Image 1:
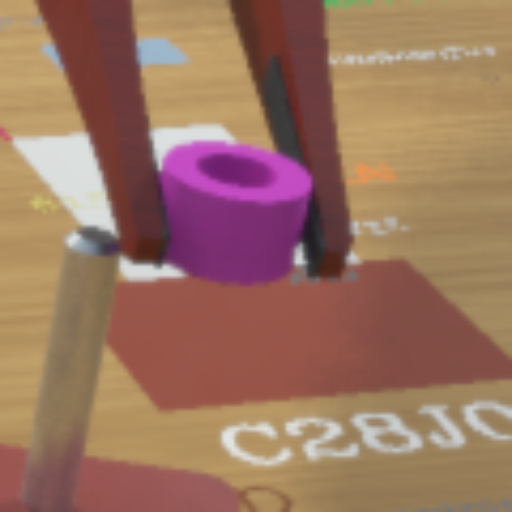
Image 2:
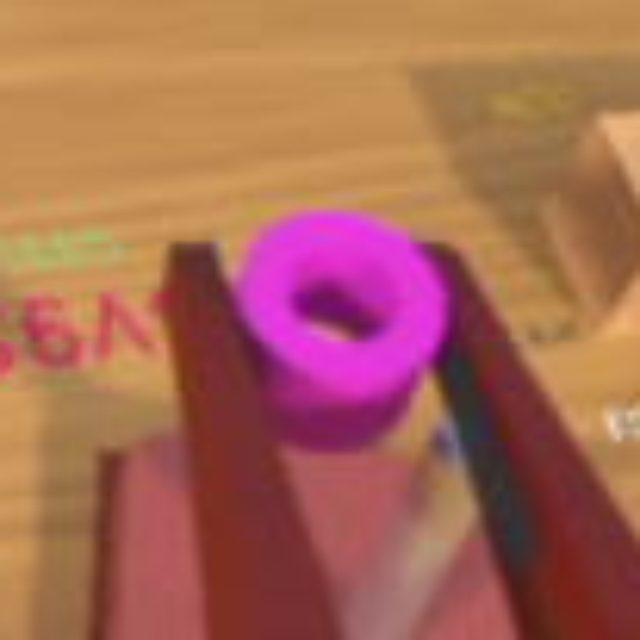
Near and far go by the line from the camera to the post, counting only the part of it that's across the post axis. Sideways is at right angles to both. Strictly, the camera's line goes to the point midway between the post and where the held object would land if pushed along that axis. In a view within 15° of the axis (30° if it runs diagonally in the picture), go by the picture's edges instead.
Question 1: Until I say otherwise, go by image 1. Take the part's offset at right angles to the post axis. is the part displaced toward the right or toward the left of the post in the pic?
toward the right

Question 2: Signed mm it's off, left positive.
-14.7 mm

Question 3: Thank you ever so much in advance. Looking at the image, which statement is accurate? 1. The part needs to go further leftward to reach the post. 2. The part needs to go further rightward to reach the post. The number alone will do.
1

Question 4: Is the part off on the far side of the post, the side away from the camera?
No

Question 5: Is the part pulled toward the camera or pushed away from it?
pulled
